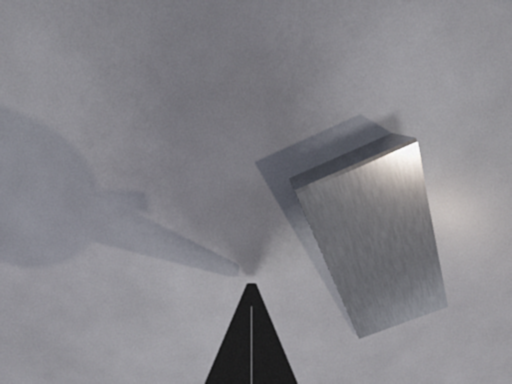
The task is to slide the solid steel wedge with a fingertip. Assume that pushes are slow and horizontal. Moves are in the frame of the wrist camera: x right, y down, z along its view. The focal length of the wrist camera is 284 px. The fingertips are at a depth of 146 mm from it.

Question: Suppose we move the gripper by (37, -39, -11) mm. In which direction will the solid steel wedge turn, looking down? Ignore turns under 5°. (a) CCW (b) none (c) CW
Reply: c
